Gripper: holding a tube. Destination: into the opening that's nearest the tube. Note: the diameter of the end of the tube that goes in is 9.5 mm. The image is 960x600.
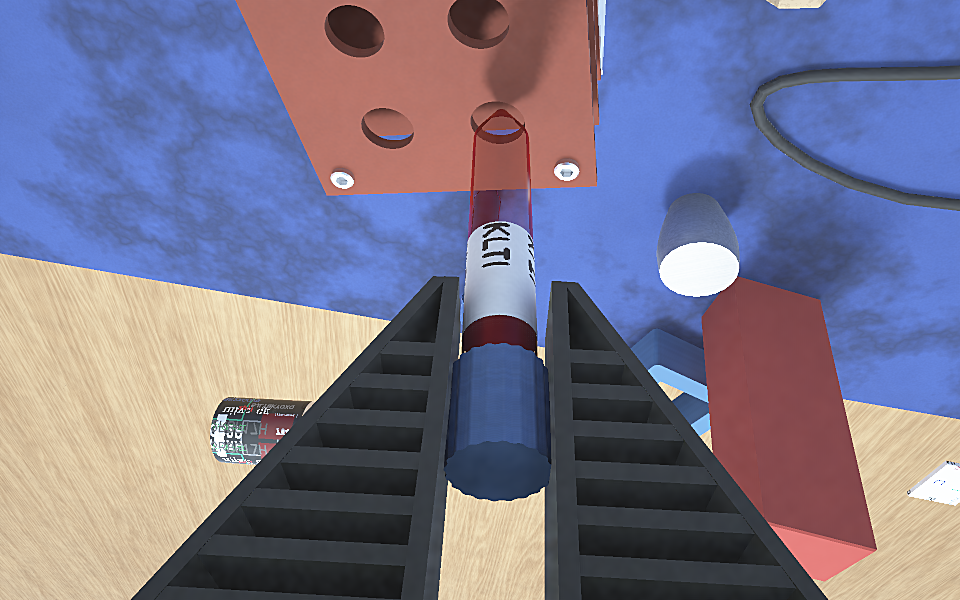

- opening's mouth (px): (497, 123)
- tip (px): (501, 114)
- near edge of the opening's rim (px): (500, 101)
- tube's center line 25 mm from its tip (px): (500, 200)
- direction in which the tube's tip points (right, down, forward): [0.03, -0.70, 0.72]
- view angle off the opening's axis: 42 deg
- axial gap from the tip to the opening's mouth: 2 mm
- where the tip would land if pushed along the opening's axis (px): (502, 106)
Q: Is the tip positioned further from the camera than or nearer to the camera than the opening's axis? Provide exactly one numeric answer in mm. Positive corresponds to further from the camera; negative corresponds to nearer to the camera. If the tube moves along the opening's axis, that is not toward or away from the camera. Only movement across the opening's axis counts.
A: -4
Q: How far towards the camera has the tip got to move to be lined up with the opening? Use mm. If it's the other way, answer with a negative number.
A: -4
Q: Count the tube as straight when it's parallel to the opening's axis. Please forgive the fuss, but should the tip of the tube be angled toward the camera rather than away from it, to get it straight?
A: Yes
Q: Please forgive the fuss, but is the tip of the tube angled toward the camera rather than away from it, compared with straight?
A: No
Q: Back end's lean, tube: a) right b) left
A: a
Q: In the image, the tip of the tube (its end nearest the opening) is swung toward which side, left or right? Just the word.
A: left
